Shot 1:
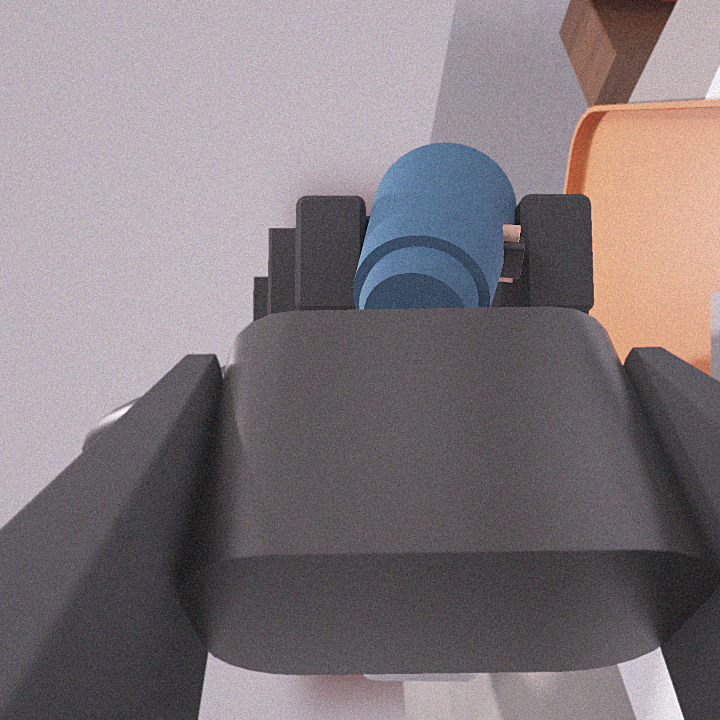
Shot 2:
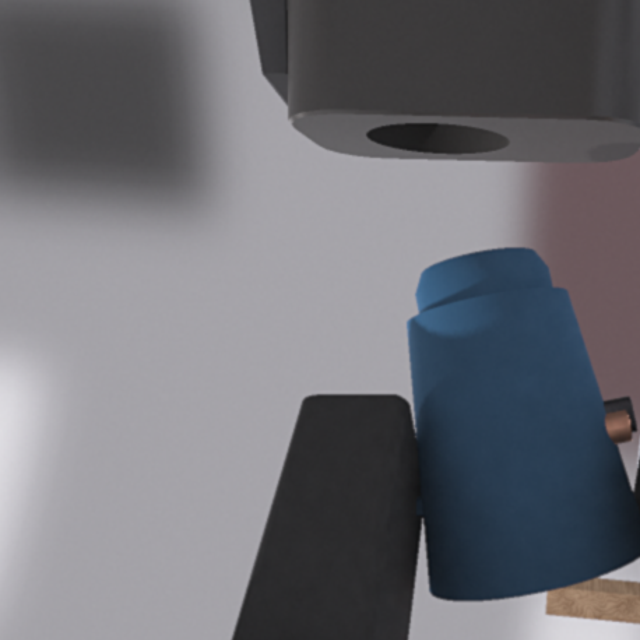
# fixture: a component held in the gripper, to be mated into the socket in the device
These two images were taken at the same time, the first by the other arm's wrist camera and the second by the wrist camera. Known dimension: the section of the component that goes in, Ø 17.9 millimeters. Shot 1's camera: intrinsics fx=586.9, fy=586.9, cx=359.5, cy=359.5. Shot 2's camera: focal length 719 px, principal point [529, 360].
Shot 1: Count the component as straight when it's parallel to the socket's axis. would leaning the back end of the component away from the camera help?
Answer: no
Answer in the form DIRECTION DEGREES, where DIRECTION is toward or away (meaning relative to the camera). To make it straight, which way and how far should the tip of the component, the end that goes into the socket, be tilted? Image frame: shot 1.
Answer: away 10
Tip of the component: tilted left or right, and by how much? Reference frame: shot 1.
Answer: Left by 12°
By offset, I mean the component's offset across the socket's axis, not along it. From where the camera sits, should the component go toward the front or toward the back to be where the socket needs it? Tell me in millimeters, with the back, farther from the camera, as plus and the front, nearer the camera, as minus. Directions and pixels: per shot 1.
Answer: -2.1 mm
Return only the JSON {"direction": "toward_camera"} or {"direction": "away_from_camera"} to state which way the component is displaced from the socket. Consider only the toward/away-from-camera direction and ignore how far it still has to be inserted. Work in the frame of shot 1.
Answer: {"direction": "away_from_camera"}
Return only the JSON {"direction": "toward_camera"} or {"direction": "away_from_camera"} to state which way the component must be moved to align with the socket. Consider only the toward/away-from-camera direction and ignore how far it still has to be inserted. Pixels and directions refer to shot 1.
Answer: {"direction": "toward_camera"}
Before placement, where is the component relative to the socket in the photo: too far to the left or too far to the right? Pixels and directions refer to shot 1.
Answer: It's too far to the right.
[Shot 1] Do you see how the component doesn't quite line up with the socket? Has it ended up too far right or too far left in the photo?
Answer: It's ended up too far right.
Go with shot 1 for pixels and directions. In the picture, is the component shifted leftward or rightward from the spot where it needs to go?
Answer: It's shifted rightward.
